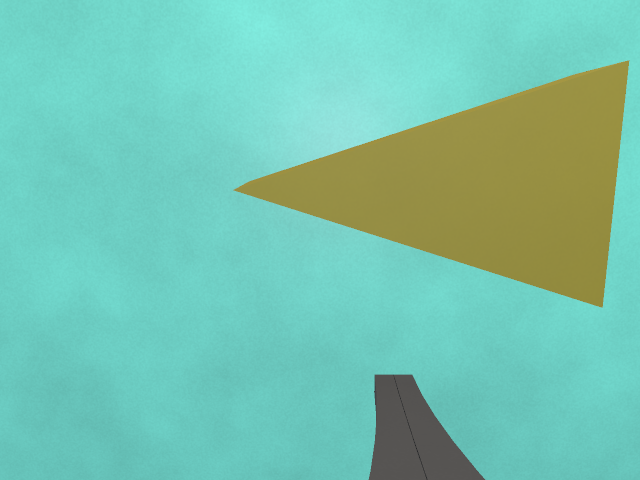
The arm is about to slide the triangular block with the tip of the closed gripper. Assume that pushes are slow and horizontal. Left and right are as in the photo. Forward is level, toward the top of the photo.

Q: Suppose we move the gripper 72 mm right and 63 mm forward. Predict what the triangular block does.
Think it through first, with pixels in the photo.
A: The push goes from (392, 381) to (639, 188).
In the photo, it goes mostly right.
The center of mass is at (471, 184).
The push's line passes below the center of mass.
Pushing right, below the center of mass, turns it counterclockwise.
Answer: It slides, and turns counterclockwise by about 35° (seen from above).
